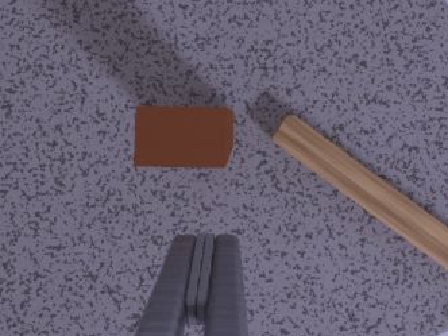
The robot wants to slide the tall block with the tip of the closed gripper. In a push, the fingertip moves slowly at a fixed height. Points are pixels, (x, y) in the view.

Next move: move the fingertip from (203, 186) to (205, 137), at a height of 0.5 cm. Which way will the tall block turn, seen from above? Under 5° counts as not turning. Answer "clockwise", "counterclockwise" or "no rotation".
no rotation
